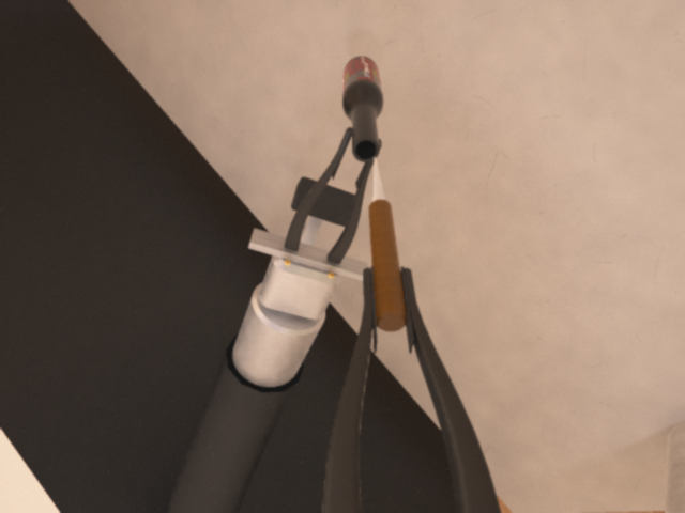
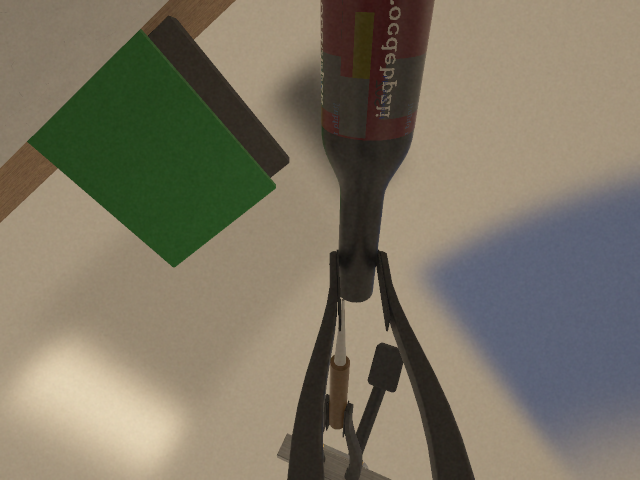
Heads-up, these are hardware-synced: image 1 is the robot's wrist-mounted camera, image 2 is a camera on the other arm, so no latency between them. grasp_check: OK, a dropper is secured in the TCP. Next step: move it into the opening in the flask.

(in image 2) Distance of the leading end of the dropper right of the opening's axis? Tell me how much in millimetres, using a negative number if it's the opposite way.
-5.1
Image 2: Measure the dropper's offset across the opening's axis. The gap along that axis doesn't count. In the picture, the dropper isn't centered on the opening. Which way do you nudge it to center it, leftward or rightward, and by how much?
Rightward, 5.1 mm
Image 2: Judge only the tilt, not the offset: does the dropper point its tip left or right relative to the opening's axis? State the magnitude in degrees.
0°
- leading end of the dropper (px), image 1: [375, 158]
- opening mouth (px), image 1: [365, 150]
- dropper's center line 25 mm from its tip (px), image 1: [377, 181]
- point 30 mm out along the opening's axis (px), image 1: [367, 177]
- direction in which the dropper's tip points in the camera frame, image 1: [0.01, -0.67, 0.74]
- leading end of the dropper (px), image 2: [343, 300]
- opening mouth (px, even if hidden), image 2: [354, 289]
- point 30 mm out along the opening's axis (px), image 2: [351, 332]
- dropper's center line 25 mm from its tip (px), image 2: [341, 334]
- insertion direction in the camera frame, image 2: [0.00, -0.79, -0.61]
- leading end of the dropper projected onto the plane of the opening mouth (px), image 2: [343, 288]
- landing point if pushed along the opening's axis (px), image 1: [374, 152]
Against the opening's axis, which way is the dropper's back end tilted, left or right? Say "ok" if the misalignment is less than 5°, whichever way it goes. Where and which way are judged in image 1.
ok
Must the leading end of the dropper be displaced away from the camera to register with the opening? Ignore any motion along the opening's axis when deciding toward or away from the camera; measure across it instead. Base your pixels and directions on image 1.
no
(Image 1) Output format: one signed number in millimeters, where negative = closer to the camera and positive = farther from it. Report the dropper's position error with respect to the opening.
1.7
